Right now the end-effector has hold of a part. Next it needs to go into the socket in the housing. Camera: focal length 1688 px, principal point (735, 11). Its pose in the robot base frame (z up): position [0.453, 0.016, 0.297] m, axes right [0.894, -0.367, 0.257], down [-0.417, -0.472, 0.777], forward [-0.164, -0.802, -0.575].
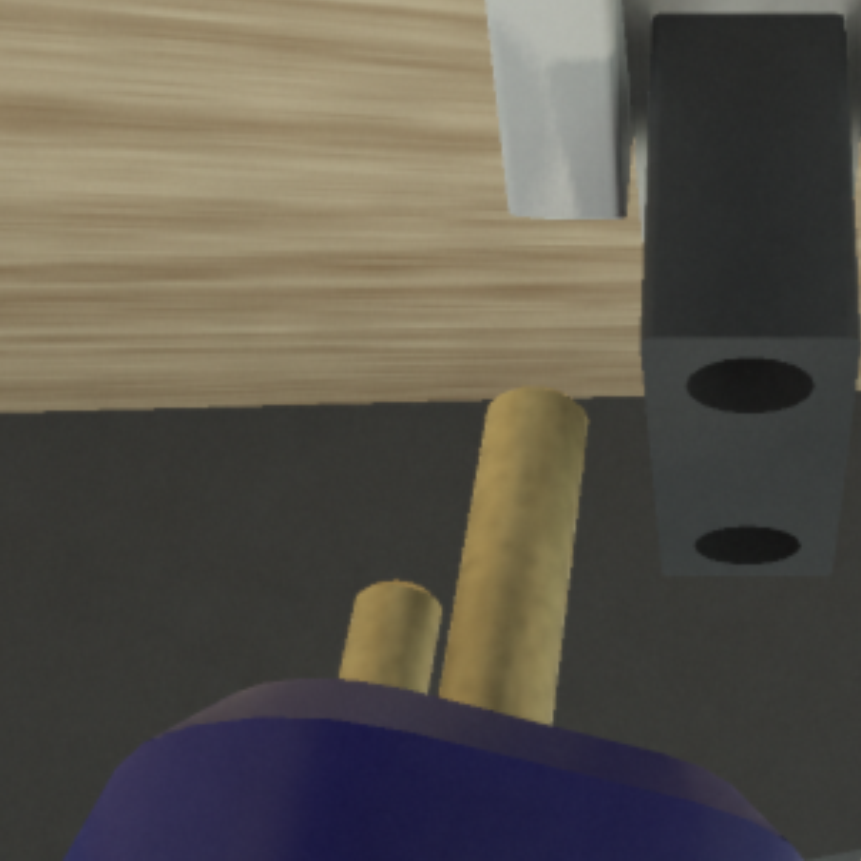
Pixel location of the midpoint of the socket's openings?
(748, 473)
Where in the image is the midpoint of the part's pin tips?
(464, 509)
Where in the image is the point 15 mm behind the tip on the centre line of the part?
(406, 841)
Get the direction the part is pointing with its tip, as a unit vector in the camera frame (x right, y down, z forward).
[0.04, -0.68, 0.74]
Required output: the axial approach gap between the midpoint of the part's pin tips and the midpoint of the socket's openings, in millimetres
1.7 mm
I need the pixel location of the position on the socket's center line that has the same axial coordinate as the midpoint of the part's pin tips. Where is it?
(748, 508)
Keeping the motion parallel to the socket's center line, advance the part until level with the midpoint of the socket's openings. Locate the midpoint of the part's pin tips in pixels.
(468, 475)
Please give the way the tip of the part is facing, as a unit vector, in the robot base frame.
[0.20, -0.28, -0.94]
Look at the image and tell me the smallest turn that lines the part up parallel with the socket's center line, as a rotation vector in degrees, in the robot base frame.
[9, -1, 2]
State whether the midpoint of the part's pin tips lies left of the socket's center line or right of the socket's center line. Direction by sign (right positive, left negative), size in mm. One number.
-13.3
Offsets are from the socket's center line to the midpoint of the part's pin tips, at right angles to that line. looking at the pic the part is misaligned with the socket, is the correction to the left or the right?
to the right
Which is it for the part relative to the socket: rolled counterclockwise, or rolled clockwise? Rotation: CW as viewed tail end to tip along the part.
Clockwise
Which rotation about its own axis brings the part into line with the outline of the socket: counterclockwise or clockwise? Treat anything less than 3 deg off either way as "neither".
Counterclockwise
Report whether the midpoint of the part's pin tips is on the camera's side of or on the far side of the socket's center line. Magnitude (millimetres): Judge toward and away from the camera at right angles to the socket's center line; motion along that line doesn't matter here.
Far side, 1.2 mm
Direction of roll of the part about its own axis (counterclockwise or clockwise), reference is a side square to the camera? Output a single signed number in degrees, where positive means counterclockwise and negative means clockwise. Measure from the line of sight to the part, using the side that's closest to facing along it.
-15
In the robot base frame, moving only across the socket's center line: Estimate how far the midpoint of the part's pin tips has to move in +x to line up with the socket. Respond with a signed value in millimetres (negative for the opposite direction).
12.0
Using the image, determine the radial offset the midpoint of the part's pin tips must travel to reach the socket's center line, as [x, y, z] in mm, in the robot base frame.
[12.0, -4.7, 3.4]
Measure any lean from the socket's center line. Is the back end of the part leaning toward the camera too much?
Yes
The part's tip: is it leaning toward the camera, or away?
away
